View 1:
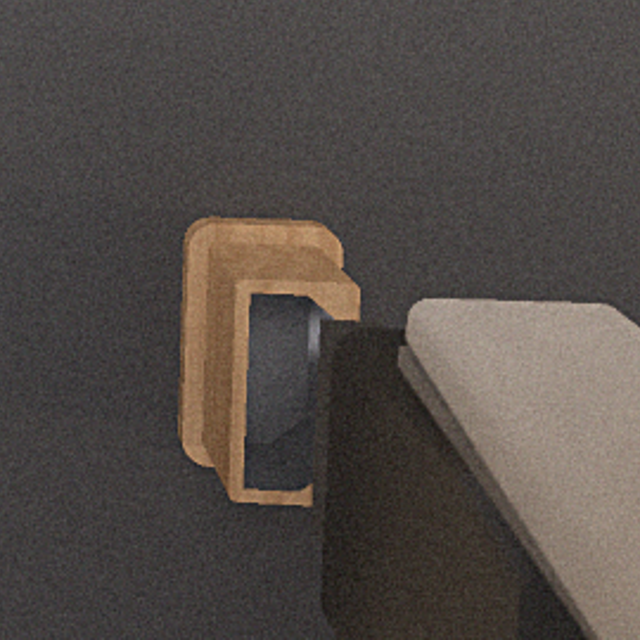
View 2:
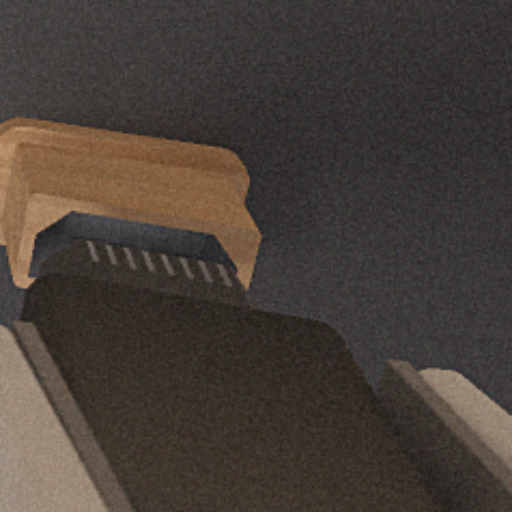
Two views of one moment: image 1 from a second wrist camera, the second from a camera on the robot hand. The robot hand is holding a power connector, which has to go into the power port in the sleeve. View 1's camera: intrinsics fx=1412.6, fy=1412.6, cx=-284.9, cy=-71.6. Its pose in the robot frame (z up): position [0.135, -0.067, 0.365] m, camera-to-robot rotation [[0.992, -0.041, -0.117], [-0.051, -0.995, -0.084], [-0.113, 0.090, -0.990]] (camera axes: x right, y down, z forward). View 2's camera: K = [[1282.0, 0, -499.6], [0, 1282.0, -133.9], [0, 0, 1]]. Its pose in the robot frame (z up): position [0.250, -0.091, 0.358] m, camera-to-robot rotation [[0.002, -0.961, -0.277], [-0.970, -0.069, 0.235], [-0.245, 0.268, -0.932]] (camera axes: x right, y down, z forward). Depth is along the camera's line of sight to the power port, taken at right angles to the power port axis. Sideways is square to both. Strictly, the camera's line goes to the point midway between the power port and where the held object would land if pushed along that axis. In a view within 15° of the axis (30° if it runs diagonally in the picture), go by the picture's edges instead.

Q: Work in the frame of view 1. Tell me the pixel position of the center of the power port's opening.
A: (293, 393)

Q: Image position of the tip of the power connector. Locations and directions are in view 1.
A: (362, 424)

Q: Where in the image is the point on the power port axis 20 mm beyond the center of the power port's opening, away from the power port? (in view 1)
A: (363, 493)

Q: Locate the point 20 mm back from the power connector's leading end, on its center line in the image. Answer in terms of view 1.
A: (452, 539)

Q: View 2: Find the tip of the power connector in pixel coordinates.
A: (143, 287)

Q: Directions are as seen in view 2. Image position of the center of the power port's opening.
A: (133, 259)

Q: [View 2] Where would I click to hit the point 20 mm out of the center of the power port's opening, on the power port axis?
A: (180, 380)

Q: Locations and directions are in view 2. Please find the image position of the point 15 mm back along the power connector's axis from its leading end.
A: (181, 386)

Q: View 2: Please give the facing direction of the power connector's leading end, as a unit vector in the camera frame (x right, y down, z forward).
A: [0.24, -0.27, 0.93]

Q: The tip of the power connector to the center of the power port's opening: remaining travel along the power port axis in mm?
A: 10 mm

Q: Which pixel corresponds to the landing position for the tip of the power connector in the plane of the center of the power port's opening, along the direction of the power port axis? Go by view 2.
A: (121, 231)

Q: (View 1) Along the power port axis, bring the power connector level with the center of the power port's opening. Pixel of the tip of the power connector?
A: (326, 378)

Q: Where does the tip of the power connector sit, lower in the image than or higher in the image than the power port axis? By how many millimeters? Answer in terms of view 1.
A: 2 mm higher

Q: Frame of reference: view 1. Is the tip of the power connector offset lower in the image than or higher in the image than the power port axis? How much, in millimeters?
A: 2 mm higher

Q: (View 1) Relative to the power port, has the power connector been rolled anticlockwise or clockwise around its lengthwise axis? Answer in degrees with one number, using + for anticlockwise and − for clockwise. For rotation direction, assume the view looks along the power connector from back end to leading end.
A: 0

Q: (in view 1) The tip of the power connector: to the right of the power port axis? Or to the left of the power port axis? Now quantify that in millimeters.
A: 3 mm right

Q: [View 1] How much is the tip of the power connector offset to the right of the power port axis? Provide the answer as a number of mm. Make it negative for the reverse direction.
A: 3
